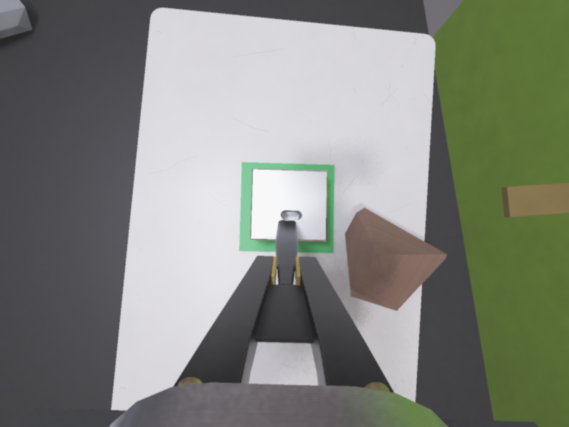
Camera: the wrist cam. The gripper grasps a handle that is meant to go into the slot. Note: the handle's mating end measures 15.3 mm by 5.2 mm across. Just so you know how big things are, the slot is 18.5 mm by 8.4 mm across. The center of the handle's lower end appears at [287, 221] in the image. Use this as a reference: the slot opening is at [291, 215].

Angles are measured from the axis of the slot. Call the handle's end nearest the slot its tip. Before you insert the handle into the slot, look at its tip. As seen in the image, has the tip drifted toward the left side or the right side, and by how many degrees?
The right side, 3 degrees
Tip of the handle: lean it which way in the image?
Left
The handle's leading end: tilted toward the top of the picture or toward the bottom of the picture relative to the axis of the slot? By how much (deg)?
up, 16 degrees
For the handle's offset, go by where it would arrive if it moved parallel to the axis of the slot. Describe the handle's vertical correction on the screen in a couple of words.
Move it up
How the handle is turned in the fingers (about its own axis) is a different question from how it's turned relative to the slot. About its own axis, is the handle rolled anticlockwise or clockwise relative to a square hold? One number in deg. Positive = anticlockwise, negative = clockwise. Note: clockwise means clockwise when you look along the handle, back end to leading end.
0
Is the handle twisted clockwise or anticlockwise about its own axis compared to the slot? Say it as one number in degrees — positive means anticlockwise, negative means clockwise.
0
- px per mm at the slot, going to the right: 1.2
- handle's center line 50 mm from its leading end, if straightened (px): [290, 220]
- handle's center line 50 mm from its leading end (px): [286, 240]
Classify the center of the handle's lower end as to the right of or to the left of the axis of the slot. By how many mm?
left, 3.6 mm
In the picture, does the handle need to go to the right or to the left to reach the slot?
It needs to go to the right.
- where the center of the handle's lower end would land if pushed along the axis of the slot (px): [287, 221]
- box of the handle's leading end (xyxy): [281, 220, 292, 223]
